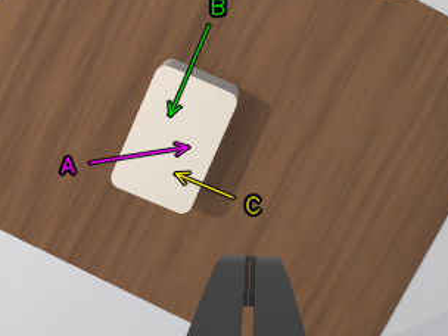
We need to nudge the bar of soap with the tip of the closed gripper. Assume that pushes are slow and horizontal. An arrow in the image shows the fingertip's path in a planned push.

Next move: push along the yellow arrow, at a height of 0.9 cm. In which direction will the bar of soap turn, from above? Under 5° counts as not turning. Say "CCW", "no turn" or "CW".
CW

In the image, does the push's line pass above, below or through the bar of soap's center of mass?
Below it

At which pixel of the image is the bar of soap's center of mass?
[176, 134]

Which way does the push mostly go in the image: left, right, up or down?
left

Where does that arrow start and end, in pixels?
From [233, 197] to [176, 173]
